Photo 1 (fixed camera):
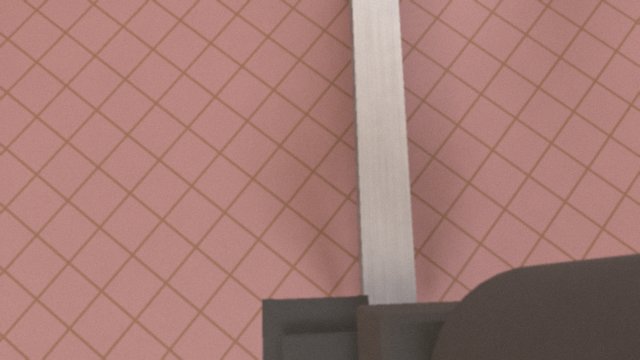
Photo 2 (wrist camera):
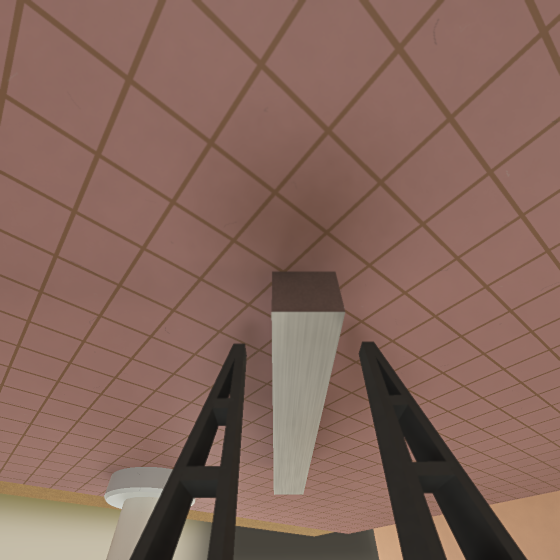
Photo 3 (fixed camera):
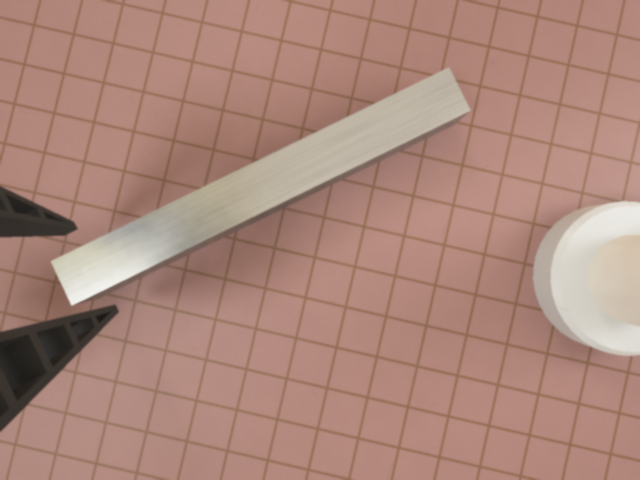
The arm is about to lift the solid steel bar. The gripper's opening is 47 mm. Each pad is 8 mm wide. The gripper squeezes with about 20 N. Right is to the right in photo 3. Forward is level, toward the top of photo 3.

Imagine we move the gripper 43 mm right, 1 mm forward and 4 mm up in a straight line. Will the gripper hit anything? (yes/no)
no
